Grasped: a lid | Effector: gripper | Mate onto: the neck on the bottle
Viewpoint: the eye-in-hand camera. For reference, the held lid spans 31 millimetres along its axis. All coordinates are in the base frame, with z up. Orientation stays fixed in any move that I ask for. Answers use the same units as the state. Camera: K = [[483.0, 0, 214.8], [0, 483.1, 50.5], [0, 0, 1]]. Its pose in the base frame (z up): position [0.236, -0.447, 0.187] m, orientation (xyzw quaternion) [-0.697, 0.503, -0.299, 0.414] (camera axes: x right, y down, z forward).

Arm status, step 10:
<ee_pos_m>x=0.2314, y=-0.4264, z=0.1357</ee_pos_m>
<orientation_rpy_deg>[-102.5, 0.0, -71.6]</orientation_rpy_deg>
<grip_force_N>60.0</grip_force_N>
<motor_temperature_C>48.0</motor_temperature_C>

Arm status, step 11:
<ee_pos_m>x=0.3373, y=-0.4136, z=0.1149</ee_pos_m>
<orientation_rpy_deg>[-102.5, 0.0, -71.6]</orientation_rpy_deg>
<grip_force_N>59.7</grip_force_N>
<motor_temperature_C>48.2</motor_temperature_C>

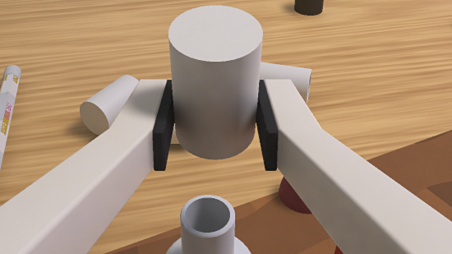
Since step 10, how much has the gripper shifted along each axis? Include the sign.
x=0.1059, y=0.0128, z=-0.0208

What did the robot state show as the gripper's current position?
x=0.3373, y=-0.4136, z=0.1149

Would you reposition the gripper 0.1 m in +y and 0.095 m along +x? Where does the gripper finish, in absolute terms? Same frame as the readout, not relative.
x=0.4323, y=-0.3136, z=0.1149

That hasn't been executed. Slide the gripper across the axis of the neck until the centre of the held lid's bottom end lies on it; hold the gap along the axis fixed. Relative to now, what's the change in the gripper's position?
x=-0.0002, y=0.0023, z=0.0000
